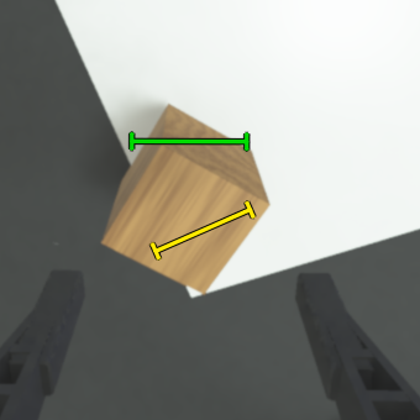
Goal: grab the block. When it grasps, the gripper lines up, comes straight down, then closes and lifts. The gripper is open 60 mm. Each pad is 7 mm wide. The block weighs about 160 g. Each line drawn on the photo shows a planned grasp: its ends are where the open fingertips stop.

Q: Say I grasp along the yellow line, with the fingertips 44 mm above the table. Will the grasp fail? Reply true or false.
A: true
